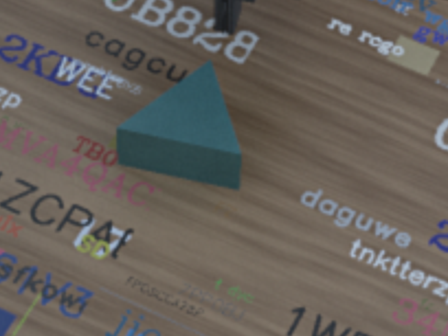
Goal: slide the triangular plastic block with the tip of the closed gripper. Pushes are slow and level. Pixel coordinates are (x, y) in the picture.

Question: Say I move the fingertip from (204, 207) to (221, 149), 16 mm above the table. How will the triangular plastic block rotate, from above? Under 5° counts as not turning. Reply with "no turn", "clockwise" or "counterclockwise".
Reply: counterclockwise
